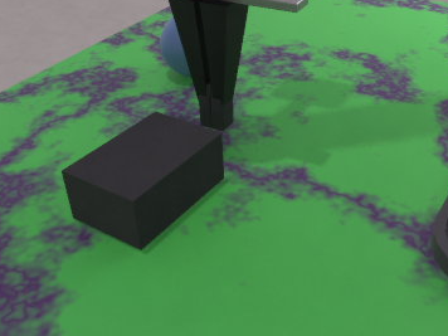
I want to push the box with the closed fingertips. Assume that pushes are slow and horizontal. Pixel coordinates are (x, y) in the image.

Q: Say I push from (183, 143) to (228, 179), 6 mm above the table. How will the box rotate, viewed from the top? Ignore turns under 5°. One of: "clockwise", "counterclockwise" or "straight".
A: clockwise
